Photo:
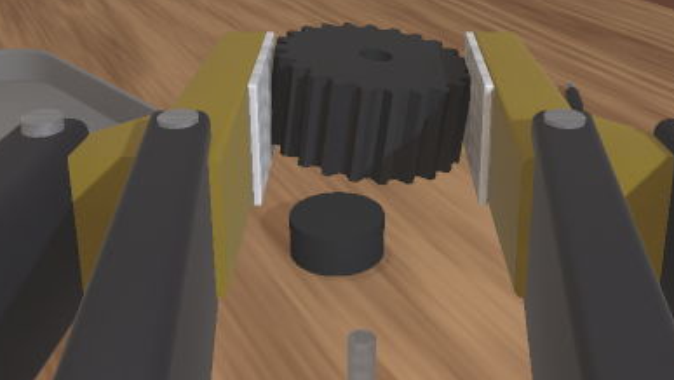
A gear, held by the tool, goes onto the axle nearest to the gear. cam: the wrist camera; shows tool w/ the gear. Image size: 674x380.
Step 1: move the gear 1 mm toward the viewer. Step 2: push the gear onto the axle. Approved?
Not yet. That move goes the wrong way. Swing the gear's tail end 8° to the left, pivoting on its bottom. Move the gear 1 mm away from the viewer. Then slide it straight on.

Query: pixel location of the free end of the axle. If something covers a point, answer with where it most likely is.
(361, 336)

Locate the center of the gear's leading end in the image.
(363, 138)

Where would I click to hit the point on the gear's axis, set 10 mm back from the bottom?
(372, 79)

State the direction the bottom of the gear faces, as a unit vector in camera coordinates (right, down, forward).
[-0.13, 0.94, 0.33]

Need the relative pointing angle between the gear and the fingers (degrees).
89°

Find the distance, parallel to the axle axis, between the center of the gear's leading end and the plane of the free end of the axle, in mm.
38 mm

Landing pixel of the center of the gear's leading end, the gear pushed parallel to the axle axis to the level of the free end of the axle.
(364, 339)

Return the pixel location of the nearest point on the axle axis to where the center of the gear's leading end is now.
(361, 136)

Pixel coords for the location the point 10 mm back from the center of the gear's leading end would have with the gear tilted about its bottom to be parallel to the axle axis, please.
(363, 78)
